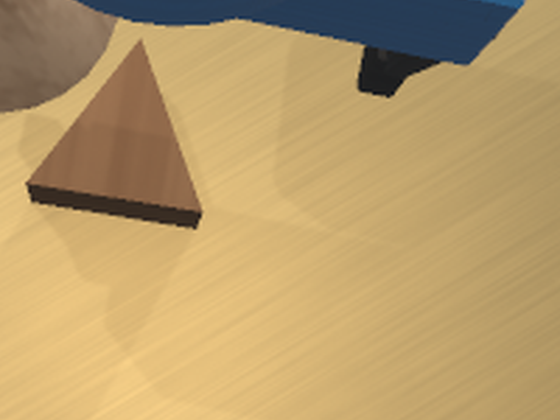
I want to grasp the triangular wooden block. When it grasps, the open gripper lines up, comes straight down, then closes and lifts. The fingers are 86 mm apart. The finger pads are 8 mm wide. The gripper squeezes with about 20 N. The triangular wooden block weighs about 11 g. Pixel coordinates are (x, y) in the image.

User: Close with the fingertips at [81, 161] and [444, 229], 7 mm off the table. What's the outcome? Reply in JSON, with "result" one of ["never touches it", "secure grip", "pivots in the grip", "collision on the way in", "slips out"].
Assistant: {"result": "collision on the way in"}
